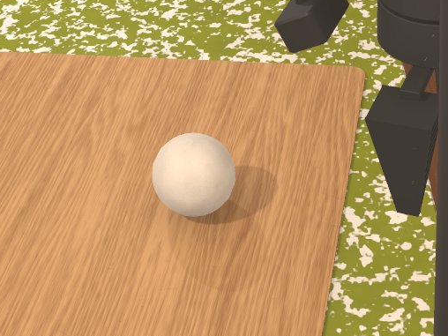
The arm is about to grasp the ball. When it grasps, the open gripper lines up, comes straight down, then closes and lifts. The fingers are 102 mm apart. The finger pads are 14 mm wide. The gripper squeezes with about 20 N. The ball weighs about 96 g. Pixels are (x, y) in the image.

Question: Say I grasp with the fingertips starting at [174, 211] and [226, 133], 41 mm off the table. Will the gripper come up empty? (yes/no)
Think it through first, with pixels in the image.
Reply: Way in: clear.
The fingers overlap it by 26 mm from their tips.
Width at the pads: 64 mm
Once gripped, the pads press on it about 15° from head-on.
Weight: about 96 g
Center of mass: [193, 174], 9 mm horizontally from the middle of where it's gripped
The pads can hold that.
Answer: no
